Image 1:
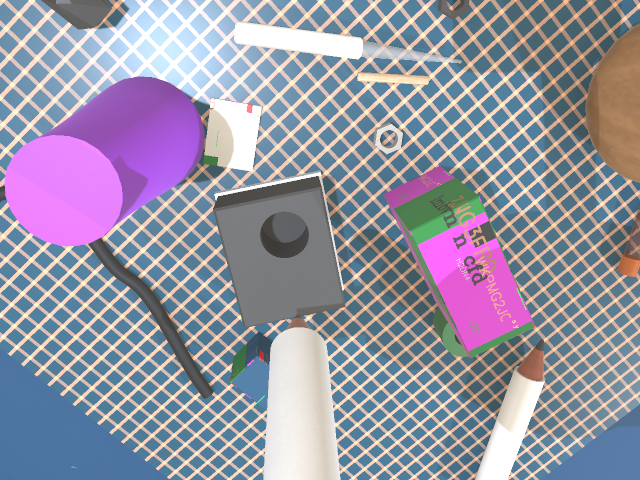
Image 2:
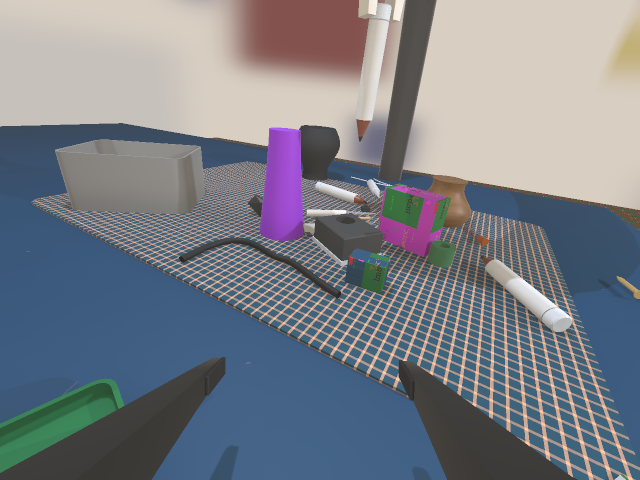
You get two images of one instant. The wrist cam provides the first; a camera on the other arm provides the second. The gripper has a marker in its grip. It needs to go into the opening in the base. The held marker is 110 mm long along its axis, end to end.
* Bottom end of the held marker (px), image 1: [298, 316]
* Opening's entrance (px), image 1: [284, 235]
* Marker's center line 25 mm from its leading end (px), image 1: [299, 358]
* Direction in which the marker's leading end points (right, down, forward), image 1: [-0.06, -0.39, 0.92]
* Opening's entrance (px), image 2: [345, 220]
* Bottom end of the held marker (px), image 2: [359, 141]
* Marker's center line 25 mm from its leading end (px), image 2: [364, 115]
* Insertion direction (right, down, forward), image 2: [-0.09, 0.90, 0.43]
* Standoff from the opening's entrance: 87.0 mm
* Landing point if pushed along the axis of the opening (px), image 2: [348, 220]
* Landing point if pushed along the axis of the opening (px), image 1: [292, 237]
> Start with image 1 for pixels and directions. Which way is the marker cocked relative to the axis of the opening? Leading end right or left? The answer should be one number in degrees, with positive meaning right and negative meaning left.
+1
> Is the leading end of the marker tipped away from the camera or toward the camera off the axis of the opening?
Toward
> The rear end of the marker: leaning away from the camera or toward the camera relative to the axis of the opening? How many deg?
5 deg away
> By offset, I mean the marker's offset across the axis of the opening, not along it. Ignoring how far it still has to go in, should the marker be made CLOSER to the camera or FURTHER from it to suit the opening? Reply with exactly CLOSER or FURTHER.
CLOSER
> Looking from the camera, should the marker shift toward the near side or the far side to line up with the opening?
Near side
